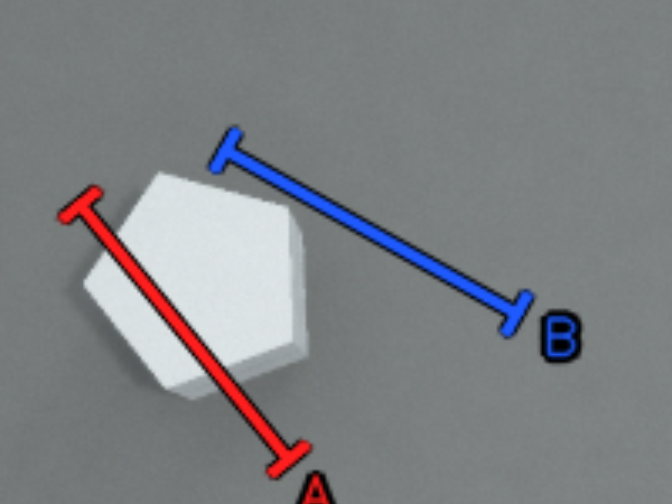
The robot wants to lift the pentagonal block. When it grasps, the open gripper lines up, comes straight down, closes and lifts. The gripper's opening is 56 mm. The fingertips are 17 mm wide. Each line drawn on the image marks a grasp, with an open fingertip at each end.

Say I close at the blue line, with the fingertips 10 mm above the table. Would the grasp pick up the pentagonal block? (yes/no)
no
